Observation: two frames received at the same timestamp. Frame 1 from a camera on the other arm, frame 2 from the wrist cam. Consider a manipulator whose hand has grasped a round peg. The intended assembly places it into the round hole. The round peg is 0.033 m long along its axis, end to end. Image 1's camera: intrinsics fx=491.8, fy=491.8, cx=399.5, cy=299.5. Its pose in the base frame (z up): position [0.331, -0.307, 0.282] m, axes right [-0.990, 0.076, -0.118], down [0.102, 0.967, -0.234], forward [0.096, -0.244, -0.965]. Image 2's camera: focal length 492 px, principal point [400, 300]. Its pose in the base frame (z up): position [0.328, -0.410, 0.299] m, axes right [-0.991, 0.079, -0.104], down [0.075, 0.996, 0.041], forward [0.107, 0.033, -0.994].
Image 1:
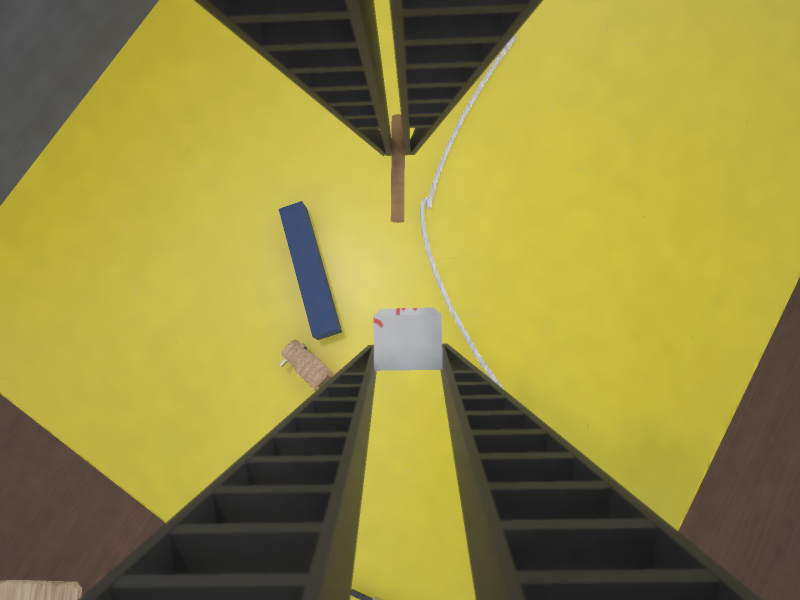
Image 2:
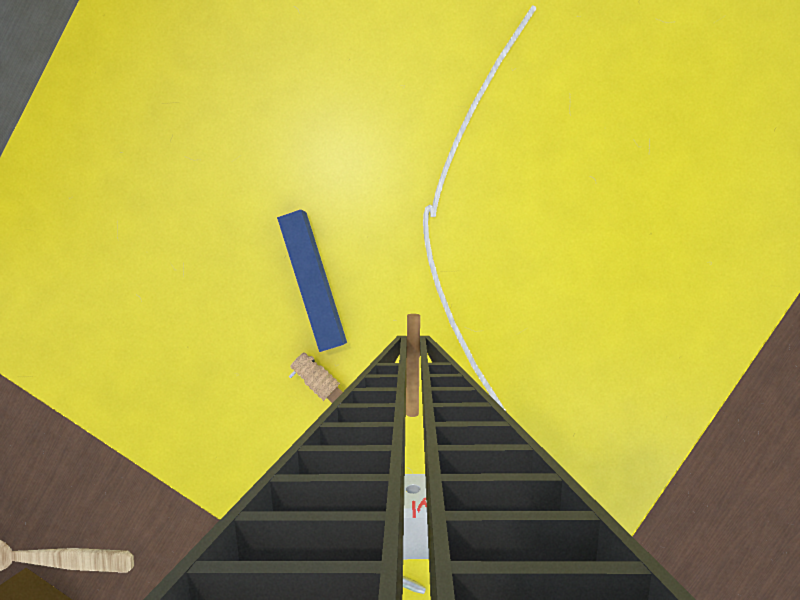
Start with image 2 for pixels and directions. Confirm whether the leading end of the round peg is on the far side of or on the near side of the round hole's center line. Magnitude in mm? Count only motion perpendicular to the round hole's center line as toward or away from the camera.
Far side, 1.2 mm
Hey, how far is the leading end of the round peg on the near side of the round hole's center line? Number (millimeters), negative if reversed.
-1.2
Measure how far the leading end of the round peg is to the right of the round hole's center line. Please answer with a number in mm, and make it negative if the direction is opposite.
0.1
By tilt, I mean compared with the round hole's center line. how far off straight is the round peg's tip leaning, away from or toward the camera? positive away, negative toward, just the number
-2.8°
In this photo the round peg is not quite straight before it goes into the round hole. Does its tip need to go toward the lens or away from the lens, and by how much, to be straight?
Away from the lens, 2.8°
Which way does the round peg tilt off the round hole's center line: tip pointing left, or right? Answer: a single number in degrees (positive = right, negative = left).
-1.5
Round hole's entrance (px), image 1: [398, 308]
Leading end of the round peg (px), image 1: [397, 221]
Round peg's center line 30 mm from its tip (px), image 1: [398, 126]
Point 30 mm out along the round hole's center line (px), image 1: [396, 209]
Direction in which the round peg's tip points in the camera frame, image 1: [-0.01, 1.00, -0.07]
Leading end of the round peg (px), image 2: [412, 414]
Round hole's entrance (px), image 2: [412, 488]
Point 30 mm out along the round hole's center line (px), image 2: [411, 406]
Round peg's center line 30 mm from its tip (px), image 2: [413, 324]
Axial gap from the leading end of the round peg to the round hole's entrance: 26.8 mm
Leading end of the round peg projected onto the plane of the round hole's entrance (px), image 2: [413, 486]
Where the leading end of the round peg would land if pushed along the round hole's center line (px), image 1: [399, 308]
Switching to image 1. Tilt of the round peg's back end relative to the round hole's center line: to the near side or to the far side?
Far side
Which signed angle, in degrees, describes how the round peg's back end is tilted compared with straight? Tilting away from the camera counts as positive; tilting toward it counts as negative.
+2.7°
